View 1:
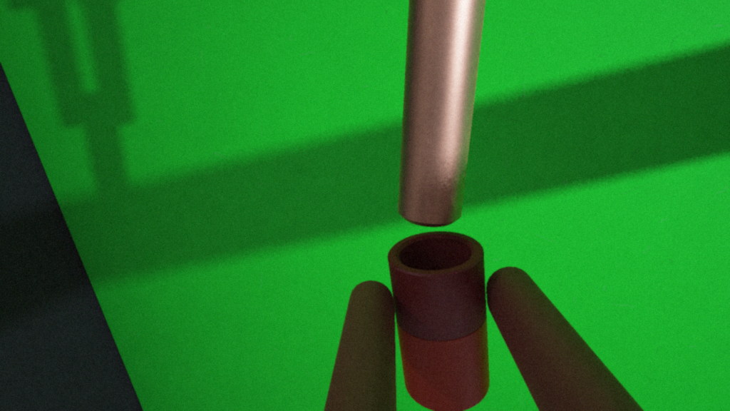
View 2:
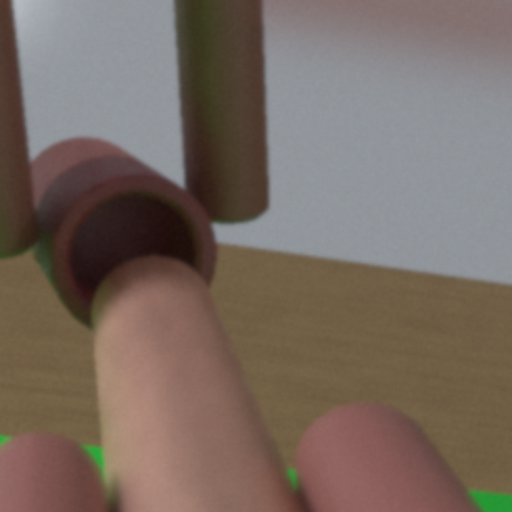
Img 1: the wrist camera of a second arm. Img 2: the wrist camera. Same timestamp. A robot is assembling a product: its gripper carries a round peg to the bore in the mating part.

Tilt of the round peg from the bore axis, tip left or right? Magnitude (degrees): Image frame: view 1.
left, 9°
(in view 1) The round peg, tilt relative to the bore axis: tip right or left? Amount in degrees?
left, 9°
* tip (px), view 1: (428, 216)
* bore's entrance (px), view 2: (134, 258)
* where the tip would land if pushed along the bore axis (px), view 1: (430, 240)
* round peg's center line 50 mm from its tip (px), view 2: (190, 463)
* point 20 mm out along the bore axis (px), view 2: (169, 294)
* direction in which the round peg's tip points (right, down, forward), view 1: [-0.02, 0.94, 0.35]
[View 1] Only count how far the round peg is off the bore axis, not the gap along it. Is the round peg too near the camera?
No
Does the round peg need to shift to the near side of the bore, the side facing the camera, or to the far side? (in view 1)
near
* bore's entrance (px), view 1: (434, 250)
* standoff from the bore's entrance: 7 mm
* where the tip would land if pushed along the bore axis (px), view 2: (140, 298)
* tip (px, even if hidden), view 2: (152, 311)
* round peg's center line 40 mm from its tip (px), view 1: (442, 55)
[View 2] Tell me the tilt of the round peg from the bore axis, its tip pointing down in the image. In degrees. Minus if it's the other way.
-1
